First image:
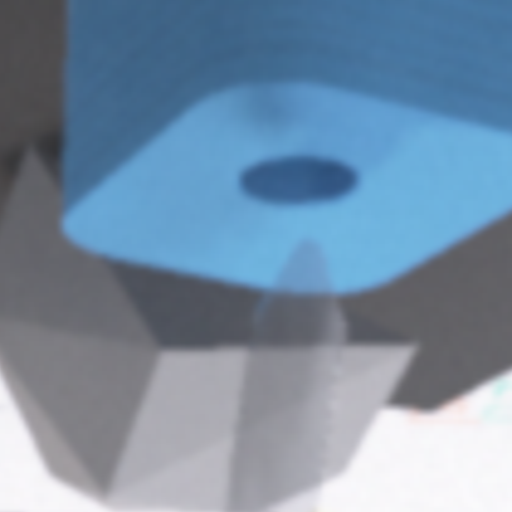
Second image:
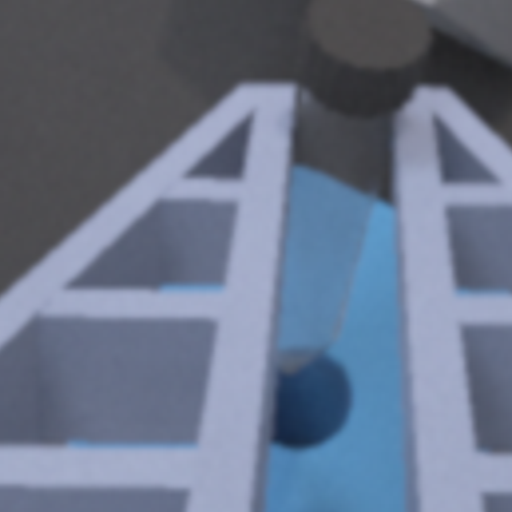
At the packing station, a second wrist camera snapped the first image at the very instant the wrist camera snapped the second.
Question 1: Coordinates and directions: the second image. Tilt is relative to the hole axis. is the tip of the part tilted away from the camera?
no
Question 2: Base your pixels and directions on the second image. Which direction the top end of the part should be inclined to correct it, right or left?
It should be inclined to the left.
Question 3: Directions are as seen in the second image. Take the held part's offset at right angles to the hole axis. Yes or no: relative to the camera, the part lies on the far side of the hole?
Yes
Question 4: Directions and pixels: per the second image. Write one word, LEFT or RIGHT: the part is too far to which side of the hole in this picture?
LEFT
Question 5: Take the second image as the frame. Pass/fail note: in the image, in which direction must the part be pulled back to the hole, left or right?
Right
